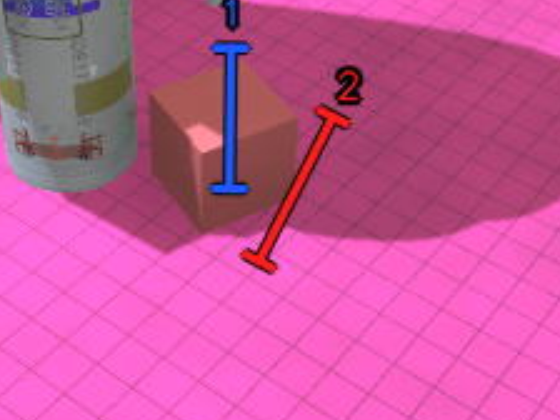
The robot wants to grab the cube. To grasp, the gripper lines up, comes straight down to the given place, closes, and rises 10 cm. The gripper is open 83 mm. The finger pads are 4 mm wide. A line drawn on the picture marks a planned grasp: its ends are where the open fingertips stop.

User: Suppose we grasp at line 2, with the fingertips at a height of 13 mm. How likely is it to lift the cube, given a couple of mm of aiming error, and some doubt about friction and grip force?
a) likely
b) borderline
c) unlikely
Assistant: c
